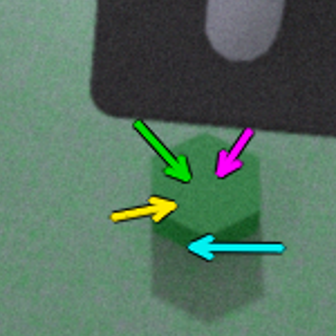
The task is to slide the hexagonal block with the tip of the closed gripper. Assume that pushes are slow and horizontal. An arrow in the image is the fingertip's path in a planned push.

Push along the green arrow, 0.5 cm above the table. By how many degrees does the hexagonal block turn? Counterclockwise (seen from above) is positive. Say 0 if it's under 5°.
0
